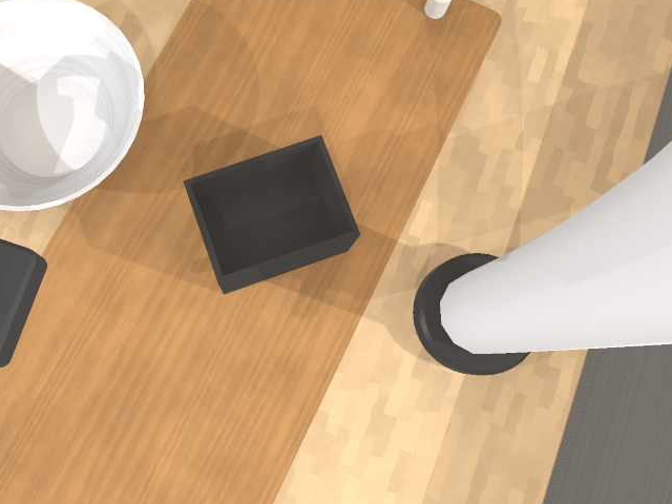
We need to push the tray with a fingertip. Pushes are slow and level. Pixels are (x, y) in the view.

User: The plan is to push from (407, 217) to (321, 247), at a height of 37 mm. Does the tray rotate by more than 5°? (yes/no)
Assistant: yes
